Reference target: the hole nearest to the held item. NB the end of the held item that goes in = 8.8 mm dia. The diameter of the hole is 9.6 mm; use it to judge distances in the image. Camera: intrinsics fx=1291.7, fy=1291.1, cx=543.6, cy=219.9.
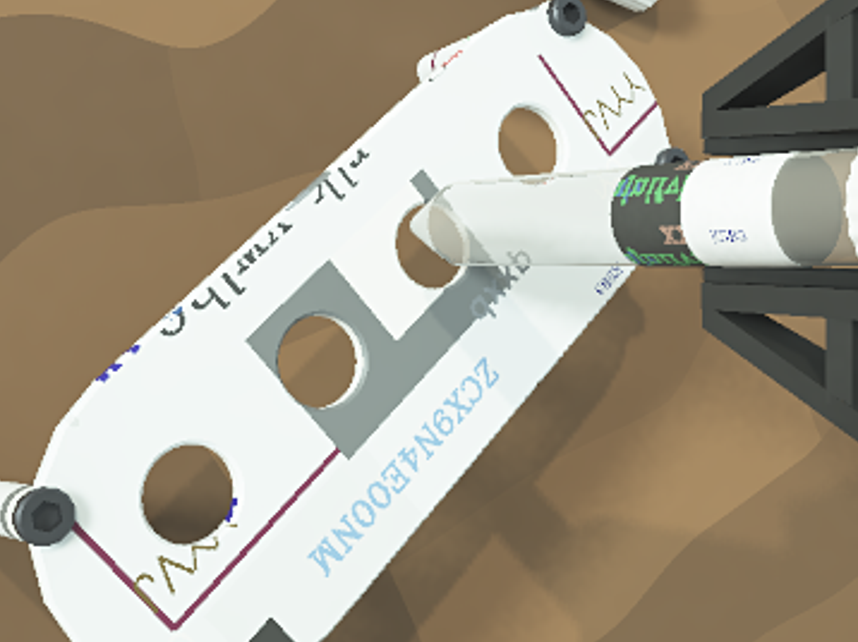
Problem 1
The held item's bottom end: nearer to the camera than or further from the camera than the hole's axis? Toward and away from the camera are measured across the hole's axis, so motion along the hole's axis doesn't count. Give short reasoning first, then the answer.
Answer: Tip at (418,225), hole at (435,245)
Gap along the axis ≈ 2.8 mm
Pushed straight in, it lands at (405,228)
Its miss has a component of 25.2 px nearer to the camera
Scale that way ≈ 7.81 px/mm
Offset = 25.2 / 7.81 = 3.2 mm
Answer: Nearer
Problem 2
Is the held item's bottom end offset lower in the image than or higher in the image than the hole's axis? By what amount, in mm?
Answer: 2.6 mm higher
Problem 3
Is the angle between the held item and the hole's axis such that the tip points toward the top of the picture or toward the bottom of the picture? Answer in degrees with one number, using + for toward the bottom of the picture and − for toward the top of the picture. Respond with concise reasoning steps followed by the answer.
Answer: Tip at (418,225)
50 mm back along its center line: (786,210)
If it were straight, that would be at (748,144)
The difference has a component of 72.6 px toward the bottom of the picture
At about 12.91 px/mm, that's 72.6 / 12.91 = 5.6 mm
Its tail end leans asin(5.6 / 50) = 6° that way, so its tip points toward the top of the picture
Answer: -6
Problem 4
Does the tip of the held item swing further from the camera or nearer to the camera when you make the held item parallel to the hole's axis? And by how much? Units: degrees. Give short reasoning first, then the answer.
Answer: If it were straight, the held item would be seen about 31° from end-on
It's seen about 35° from end-on
Its tail end leans 35 - 31 = 4° further from the camera, so its tip points nearer to the camera
Answer: 4° further
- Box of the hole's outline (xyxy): [397, 202, 471, 288]
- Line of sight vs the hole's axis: 32°
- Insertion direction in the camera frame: [-0.58, 0.13, 0.80]
